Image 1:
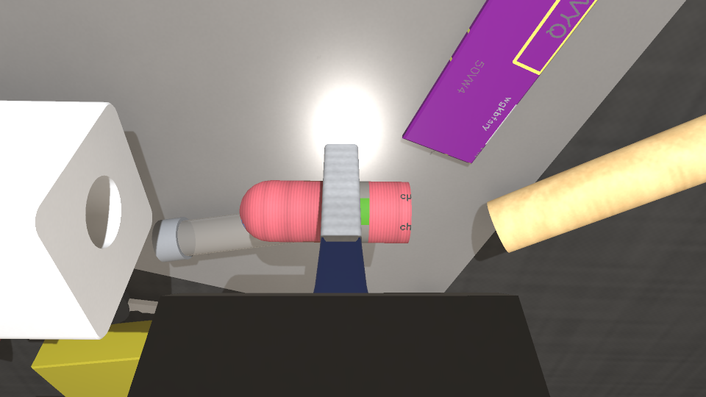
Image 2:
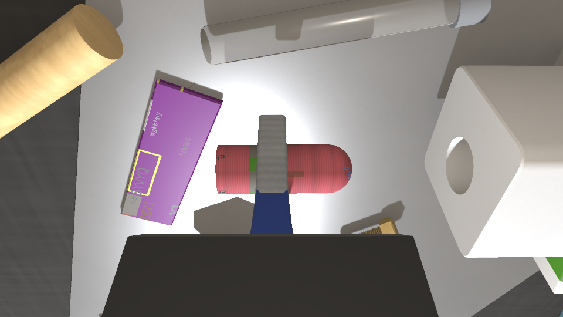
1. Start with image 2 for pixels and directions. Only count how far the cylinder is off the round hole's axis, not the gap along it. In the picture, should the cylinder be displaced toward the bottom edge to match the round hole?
No
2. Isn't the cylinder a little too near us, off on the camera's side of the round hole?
No
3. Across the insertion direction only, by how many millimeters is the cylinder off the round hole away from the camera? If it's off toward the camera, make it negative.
+1 mm
